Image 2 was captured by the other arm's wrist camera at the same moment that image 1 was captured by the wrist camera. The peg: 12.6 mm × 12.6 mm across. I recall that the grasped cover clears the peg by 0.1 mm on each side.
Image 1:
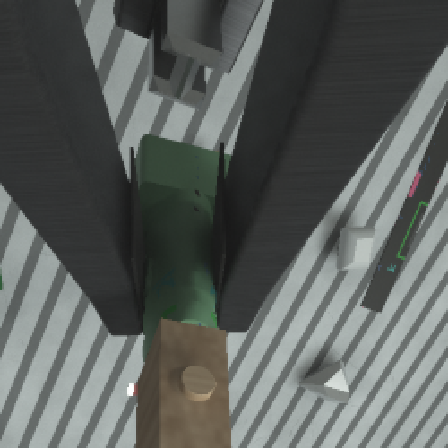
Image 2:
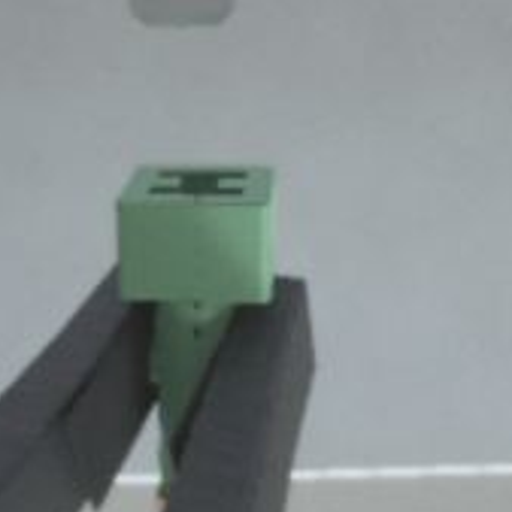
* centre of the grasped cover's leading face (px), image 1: (177, 189)
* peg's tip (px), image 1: (184, 78)
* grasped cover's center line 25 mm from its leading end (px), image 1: (178, 276)
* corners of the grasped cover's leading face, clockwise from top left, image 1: (141, 131), (240, 156), (207, 238), (120, 219)
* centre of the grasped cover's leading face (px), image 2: (199, 182)
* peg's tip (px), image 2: (183, 22)
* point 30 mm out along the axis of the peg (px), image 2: (186, 249)
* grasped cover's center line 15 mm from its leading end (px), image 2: (200, 283)
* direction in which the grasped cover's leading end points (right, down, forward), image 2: [-0.02, -0.96, -0.30]
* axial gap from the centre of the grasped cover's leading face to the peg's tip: 23.1 mm
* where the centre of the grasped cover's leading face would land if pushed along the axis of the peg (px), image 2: (197, 14)
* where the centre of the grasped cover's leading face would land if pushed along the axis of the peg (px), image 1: (176, 119)
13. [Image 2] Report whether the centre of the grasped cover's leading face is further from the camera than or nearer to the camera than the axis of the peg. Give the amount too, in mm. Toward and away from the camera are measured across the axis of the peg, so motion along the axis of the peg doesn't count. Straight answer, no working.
8.7 mm further
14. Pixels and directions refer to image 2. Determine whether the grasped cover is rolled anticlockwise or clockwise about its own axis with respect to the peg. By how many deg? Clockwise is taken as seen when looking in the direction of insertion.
5° anticlockwise
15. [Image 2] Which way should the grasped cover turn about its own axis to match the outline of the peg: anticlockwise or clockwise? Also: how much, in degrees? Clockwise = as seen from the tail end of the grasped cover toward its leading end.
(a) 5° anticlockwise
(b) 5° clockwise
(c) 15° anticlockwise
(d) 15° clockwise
b
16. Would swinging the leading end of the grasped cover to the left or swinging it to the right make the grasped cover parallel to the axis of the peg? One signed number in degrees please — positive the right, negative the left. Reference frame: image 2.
0
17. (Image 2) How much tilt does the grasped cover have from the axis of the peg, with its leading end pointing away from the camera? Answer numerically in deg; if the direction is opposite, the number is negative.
0
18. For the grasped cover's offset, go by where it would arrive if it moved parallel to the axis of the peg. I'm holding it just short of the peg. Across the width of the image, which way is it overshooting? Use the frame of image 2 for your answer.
To the right.
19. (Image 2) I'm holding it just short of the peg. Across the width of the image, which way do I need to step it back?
To the left.
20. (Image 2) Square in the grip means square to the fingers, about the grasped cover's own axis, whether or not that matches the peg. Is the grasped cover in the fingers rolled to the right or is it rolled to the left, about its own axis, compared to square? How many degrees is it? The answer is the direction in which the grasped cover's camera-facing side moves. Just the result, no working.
17° right
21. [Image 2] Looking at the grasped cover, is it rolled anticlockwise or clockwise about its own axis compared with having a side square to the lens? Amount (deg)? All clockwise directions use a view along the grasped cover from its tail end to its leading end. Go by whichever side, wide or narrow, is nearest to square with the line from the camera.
6° anticlockwise
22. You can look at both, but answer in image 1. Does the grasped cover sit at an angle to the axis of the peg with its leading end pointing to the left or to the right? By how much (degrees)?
0°
